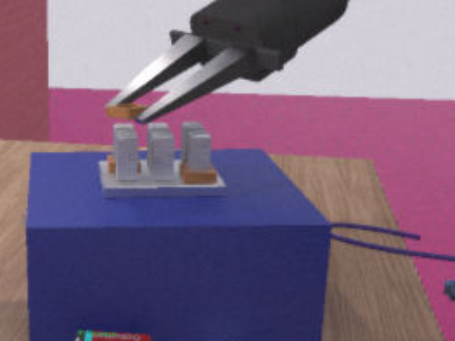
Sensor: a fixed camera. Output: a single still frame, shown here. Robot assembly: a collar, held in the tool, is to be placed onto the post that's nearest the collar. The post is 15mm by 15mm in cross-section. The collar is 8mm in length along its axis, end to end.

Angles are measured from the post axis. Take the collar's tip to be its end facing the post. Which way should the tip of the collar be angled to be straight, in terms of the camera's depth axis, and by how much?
Away from the camera, 6°
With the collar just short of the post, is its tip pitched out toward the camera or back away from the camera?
Out toward the camera
